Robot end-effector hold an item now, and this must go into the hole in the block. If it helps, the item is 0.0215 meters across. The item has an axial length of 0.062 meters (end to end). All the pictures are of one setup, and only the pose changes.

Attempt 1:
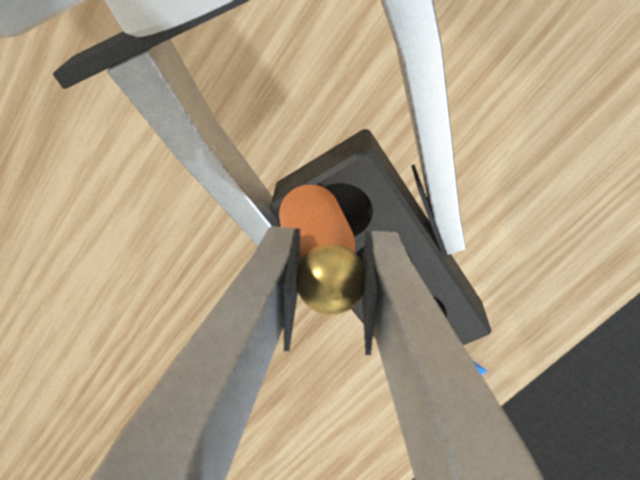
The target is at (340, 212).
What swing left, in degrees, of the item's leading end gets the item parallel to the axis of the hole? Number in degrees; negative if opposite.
-9.4
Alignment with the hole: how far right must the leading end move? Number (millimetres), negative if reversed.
11.3
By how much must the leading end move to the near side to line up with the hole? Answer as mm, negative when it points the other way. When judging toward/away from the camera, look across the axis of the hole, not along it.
-0.7
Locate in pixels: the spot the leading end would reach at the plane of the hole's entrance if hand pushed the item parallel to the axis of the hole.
(309, 208)

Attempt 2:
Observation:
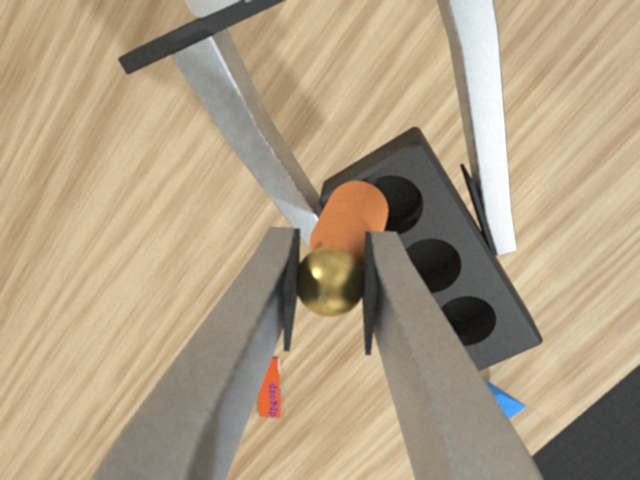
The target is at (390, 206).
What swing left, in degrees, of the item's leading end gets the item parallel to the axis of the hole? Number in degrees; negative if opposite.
7.5
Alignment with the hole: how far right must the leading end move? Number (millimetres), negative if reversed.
11.7
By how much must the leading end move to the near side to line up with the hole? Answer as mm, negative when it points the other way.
-1.2
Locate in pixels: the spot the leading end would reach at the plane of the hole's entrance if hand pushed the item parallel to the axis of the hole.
(358, 205)

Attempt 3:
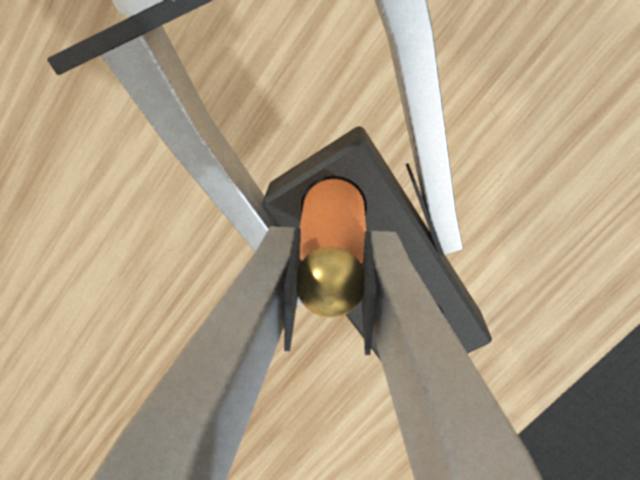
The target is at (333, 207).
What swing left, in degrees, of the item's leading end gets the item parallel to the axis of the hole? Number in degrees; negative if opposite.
0.0
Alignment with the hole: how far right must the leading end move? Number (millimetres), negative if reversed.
0.0
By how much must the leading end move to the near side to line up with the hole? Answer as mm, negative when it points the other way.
0.0
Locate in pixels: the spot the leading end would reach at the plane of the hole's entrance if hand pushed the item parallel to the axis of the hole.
(333, 207)

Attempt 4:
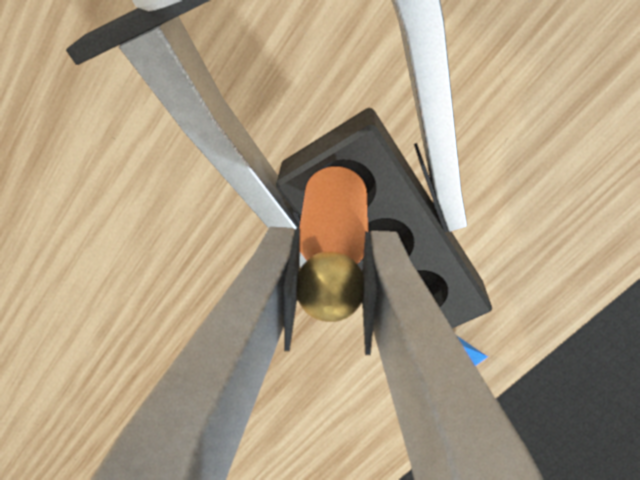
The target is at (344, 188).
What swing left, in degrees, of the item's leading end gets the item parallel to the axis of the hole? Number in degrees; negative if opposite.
0.5
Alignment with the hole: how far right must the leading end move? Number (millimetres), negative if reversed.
3.2
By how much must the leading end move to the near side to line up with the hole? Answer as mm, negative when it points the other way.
-3.5
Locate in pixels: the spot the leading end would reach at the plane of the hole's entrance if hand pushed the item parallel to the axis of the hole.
(336, 179)
